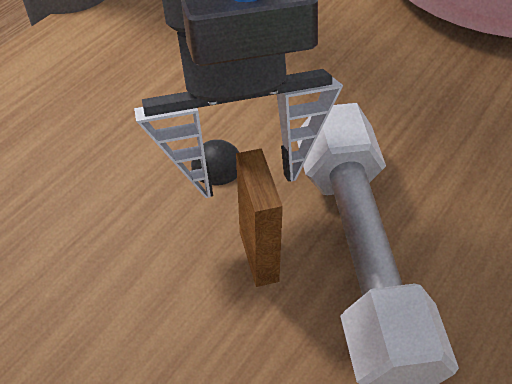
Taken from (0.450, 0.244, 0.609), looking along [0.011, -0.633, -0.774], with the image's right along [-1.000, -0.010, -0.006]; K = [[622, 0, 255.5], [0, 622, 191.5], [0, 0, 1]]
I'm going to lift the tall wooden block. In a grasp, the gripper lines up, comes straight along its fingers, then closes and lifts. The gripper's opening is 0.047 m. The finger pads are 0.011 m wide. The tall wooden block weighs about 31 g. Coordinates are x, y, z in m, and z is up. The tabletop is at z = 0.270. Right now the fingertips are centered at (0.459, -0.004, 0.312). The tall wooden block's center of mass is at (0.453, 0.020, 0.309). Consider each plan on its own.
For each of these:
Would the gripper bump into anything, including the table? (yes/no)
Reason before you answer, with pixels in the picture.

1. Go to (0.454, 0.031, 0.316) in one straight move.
Path of the gripper's tip: (249, 185) to (256, 227)
Height above the table: 0.042 m to 0.046 m
Nothing is in the way.
Answer: no

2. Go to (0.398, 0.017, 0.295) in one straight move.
Path of the gripper's tip: (249, 185) to (347, 230)
Height above the table: 0.042 m to 0.025 m
After 0.019 m, a finger hits the tall wooden block at (237, 194).
Answer: yes
